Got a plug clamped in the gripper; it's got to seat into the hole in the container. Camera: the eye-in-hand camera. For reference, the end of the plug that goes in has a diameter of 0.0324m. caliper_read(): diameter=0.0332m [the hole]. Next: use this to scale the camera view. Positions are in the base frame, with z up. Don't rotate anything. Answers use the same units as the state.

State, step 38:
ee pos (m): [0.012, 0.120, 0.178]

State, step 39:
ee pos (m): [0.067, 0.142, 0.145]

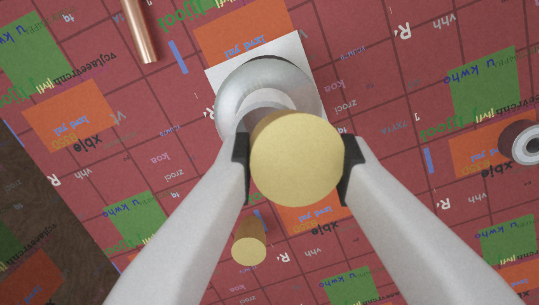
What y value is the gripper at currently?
0.142

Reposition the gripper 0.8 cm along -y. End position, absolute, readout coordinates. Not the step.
[0.067, 0.134, 0.145]
